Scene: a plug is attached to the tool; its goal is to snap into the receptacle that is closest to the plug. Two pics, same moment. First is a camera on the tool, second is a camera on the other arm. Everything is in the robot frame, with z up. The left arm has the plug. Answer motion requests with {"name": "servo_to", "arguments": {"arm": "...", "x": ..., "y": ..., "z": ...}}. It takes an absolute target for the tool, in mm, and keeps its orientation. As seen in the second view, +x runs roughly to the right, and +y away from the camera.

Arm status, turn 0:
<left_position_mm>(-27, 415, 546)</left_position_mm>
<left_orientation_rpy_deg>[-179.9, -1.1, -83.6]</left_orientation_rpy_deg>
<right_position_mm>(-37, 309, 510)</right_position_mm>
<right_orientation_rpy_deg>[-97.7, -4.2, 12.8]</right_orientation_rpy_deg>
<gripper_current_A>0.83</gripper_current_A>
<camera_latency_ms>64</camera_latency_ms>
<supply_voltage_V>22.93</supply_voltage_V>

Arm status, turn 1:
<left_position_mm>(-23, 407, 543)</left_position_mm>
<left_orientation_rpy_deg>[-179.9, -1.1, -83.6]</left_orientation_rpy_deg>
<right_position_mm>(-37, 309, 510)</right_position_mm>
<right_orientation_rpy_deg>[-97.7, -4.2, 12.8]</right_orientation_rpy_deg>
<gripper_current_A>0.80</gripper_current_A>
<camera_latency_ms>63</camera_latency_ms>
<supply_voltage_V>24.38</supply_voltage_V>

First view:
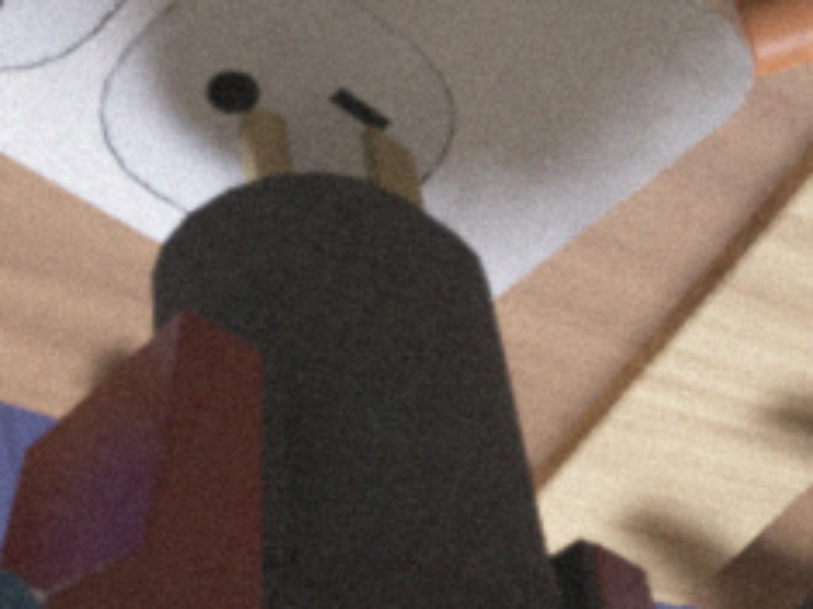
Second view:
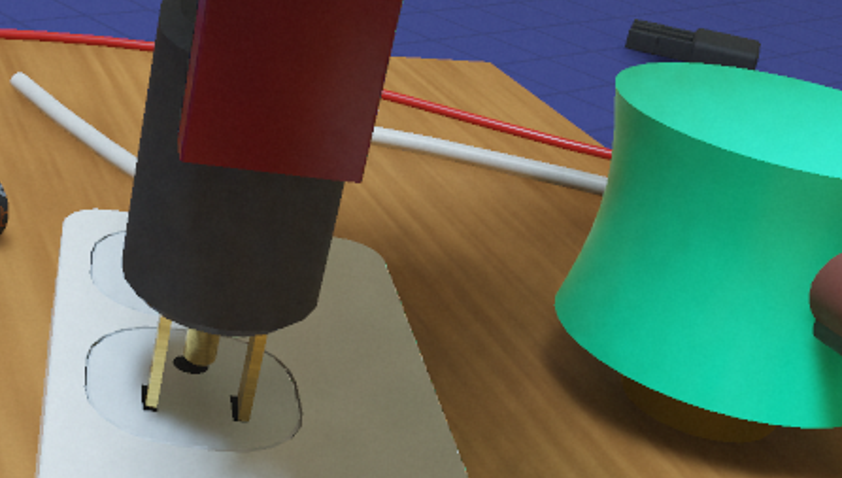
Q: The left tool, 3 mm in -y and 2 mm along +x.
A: {"name": "servo_to", "arguments": {"arm": "left", "x": -21, "y": 404, "z": 543}}

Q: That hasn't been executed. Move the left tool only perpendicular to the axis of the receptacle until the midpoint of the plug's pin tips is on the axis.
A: {"name": "servo_to", "arguments": {"arm": "left", "x": -24, "y": 410, "z": 543}}
